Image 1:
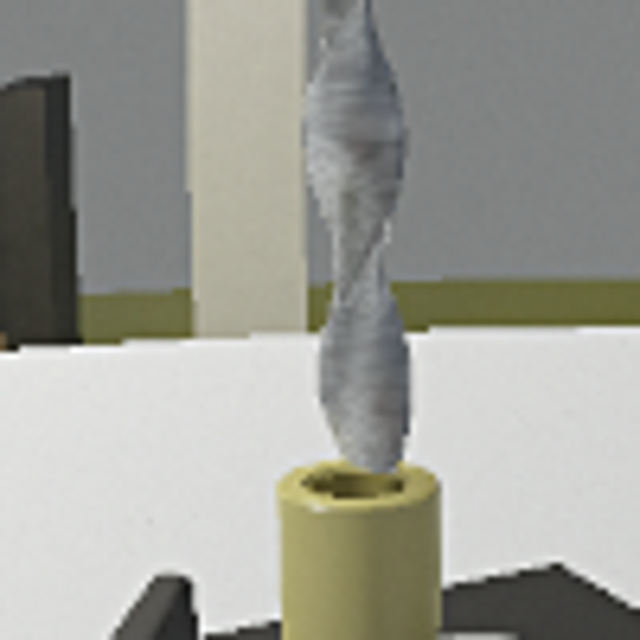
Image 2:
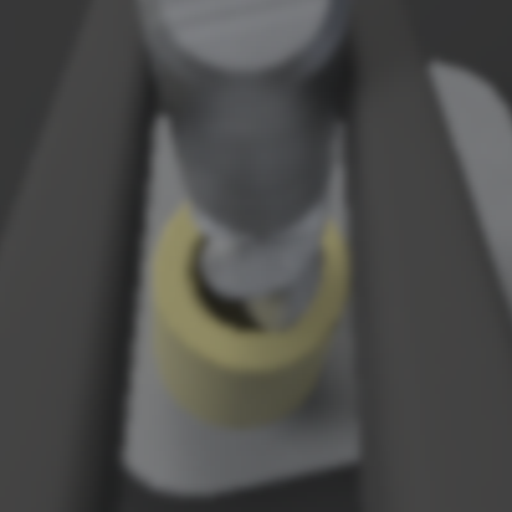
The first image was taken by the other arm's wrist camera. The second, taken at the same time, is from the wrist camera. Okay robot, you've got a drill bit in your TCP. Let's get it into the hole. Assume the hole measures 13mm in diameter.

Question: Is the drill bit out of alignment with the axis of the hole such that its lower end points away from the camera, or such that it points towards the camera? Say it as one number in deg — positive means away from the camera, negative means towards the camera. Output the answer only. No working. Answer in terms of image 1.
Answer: 4
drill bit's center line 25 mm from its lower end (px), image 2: x=261, y=237
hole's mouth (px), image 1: x=358, y=481
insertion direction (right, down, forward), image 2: [-0.04, 0.32, 0.95]
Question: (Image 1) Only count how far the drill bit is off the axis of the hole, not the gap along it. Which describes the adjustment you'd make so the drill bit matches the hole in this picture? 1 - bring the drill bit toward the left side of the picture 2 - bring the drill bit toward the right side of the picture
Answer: 1
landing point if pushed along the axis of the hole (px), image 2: x=263, y=284
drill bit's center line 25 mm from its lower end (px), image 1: x=359, y=270
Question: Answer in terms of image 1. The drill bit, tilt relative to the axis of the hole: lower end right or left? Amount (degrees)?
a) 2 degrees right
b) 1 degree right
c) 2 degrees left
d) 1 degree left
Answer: a
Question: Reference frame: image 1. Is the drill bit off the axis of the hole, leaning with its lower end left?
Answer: no
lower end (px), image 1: x=369, y=458
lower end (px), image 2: x=264, y=278
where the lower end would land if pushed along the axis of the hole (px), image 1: x=369, y=483
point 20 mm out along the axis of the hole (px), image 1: x=356, y=331
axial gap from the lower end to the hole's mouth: 3 mm
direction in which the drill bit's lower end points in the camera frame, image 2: [0.01, 0.26, 0.97]
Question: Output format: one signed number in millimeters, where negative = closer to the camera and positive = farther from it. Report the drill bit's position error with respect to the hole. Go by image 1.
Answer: -1
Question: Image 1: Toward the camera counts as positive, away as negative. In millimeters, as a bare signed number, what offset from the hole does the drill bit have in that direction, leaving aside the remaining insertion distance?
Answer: 1
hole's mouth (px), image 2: x=252, y=273
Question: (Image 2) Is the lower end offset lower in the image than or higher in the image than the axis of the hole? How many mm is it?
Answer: 1 mm lower
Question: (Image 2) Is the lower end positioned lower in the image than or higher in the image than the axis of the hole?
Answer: lower
